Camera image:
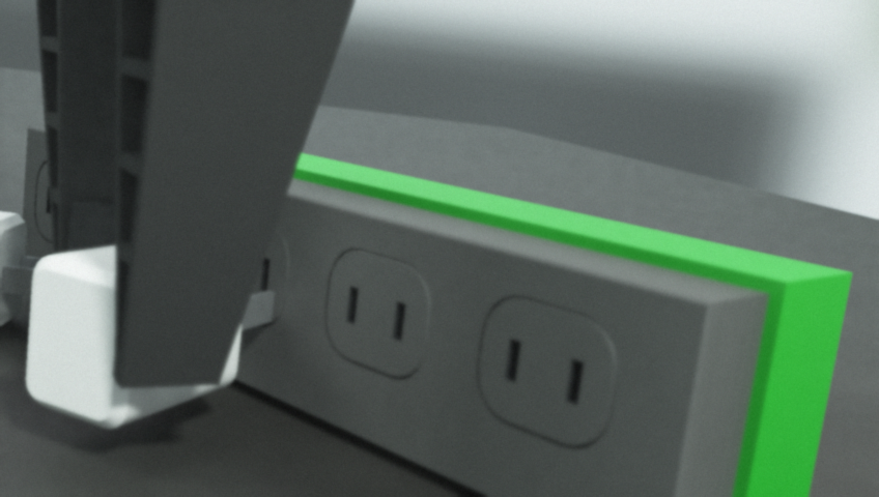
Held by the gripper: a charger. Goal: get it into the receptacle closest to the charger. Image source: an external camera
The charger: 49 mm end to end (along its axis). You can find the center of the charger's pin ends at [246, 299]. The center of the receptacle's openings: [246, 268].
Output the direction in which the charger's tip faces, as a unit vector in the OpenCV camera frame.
[0.42, -0.12, 0.90]
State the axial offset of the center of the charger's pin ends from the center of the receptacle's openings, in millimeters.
2
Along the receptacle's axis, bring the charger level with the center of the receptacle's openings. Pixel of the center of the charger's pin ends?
[254, 298]
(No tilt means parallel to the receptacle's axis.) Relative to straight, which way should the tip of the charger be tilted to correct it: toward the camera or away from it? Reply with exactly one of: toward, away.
toward
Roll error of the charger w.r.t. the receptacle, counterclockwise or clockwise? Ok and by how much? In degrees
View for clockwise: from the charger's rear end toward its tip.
1.4° clockwise
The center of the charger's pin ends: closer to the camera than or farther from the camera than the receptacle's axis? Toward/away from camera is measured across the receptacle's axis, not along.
closer
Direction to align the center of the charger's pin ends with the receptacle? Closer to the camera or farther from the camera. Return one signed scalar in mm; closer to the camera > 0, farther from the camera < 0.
-2
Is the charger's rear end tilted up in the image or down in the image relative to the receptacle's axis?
down
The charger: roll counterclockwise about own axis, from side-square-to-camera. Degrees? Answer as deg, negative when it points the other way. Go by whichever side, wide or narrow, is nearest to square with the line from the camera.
-24.8
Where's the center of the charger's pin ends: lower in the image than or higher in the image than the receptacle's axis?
lower
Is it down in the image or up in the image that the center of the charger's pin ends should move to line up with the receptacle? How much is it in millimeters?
6 mm up
